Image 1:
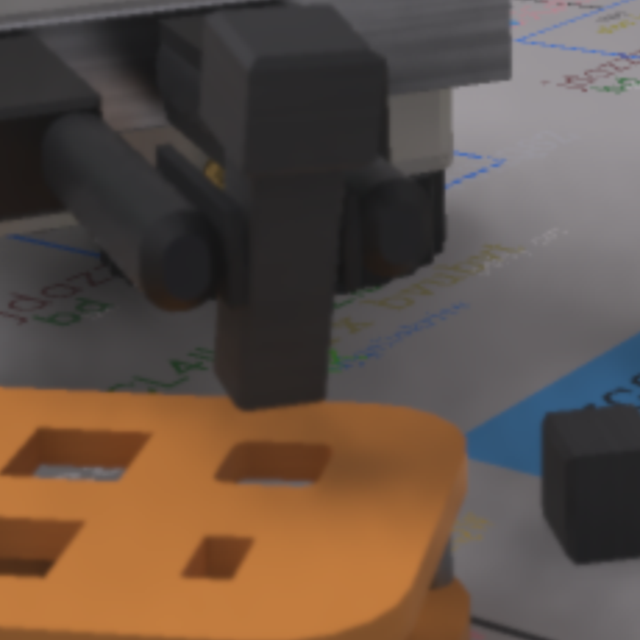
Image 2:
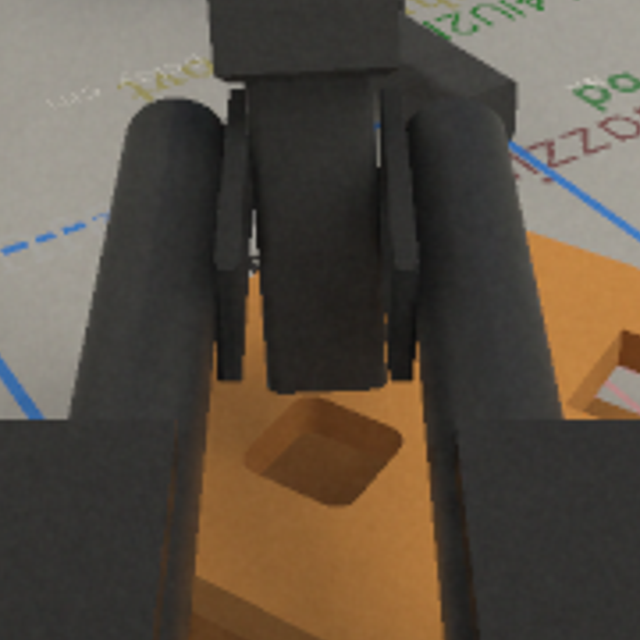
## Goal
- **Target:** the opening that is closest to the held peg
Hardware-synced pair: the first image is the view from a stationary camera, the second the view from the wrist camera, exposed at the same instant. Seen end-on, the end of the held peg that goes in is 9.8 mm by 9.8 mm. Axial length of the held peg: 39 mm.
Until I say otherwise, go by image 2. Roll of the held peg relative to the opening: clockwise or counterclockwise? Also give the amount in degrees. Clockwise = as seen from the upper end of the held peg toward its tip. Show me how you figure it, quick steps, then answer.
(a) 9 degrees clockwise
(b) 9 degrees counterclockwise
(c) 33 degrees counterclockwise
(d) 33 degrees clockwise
Across its tip, its midline runs from [268, 365] to [385, 359]
Matched to the opening, that would run from [279, 349] to [377, 375]
So it's rolled about 33° counterclockwise
Final answer: c
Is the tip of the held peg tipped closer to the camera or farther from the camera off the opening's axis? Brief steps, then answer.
Tip at [327, 362]
30 mm back along its center line: [306, 16]
If it were straight, that would be at [325, 44]
The difference has a component of 34.1 px farther from the camera
At about 6.21 px/mm, that's 34.1 / 6.21 = 5.5 mm
Its upper end leans asin(5.5 / 30) = 11° that way, so its tip points closer to the camera
Final answer: Closer
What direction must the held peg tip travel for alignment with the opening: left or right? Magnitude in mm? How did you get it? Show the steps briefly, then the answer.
Tip at [327, 362], opening at [323, 449]
Gap along the axis ≈ 9.2 mm
Pushed straight in, it lands at [327, 444]
Its miss has a component of 4.2 px right
Scale that way ≈ 11.59 px/mm
Offset = 4.2 / 11.59 = 0.4 mm
Final answer: Left, 0.4 mm
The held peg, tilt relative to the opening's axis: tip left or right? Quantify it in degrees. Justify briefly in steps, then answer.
Tip at [327, 362]
30 mm back along its center line: [306, 16]
If it were straight, that would be at [325, 44]
The difference has a component of 18.9 px left
At about 13.35 px/mm, that's 18.9 / 13.35 = 1.4 mm
Its upper end leans asin(1.4 / 30) = 3° that way, so its tip points right
Final answer: Right, 3 degrees
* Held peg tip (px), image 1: [269, 383]
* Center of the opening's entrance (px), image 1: [274, 463]
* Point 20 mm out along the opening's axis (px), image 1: [266, 282]
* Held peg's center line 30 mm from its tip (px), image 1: [288, 118]
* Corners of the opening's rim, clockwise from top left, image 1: [236, 440], [338, 444], [314, 487], [209, 482]
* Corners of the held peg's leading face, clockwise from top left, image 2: [270, 337], [383, 331], [388, 389], [266, 395]
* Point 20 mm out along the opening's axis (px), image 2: [322, 261]
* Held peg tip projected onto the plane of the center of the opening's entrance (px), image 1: [273, 465]
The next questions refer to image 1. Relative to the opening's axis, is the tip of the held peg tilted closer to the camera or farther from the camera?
Farther
